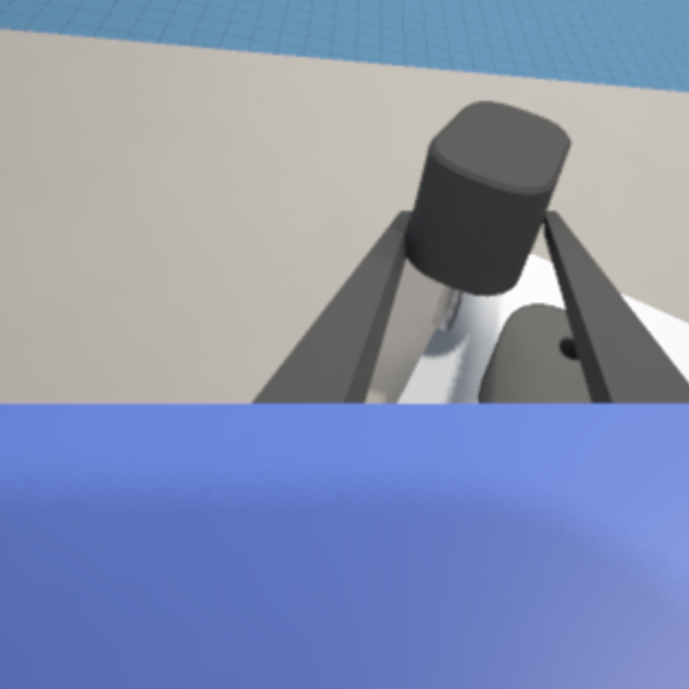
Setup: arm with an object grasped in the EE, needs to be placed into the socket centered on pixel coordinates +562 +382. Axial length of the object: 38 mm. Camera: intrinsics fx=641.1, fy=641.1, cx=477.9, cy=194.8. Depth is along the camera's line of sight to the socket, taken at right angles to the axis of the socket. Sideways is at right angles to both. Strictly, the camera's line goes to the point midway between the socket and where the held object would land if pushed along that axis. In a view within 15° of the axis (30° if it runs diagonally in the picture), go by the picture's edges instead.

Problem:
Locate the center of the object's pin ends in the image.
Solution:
x=457, y=298

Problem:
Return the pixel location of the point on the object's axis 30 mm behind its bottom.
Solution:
x=494, y=177

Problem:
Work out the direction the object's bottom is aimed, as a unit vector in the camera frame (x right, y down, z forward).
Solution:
[-0.25, 0.85, 0.47]

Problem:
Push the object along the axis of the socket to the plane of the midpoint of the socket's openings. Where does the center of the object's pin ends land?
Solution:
x=451, y=312

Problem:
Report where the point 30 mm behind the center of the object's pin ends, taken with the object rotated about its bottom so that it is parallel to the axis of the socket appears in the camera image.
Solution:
x=496, y=195

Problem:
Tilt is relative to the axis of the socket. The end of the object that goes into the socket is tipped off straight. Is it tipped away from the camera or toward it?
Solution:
toward

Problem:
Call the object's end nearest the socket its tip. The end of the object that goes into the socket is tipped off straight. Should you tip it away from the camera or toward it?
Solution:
away

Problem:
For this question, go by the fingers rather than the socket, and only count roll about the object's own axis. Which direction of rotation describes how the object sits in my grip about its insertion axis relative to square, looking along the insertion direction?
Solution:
Clockwise

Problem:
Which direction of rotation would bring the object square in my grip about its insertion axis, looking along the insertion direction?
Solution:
Counterclockwise

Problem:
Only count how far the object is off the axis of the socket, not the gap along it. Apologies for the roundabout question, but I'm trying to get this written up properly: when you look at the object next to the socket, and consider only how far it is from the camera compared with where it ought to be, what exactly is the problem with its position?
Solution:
It's too far from the camera

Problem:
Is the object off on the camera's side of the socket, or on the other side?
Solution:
the other side

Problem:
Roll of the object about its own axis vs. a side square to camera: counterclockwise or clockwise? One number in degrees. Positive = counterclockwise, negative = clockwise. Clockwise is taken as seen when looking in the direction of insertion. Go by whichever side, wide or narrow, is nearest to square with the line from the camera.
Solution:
-7.0

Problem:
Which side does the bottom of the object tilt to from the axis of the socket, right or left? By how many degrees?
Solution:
Right, 4.6°

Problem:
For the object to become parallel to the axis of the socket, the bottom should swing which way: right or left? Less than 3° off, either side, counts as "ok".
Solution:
Left

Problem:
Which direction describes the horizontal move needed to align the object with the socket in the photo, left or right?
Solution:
Right

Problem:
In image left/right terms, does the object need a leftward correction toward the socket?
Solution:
No
